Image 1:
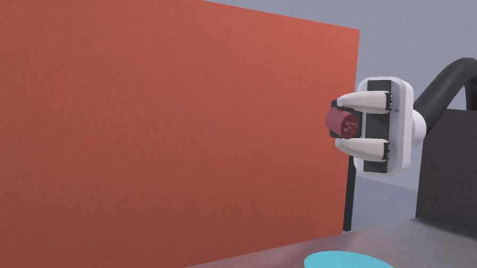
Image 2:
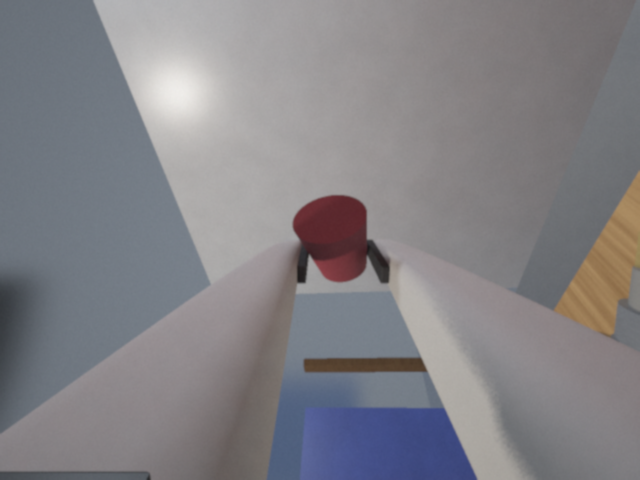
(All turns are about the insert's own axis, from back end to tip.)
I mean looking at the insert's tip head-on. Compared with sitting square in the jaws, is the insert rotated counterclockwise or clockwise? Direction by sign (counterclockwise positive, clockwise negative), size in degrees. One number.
-11
